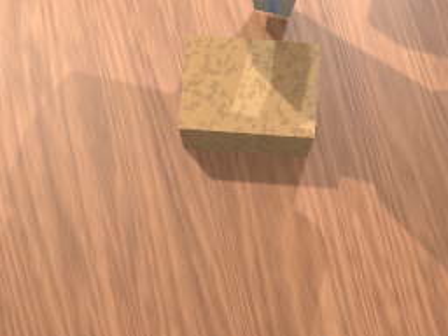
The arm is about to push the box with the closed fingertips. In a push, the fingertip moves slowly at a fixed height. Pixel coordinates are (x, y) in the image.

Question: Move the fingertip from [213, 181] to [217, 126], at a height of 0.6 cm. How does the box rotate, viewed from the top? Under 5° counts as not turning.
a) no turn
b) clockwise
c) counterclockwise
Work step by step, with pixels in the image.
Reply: In the image, it goes mostly up.
The center of mass is at [249, 98]. Projected to the push's height, it's at [249, 104].
The push's line passes left of the center of mass.
Pushing up, left of the center of mass, turns it clockwise.
Answer: b
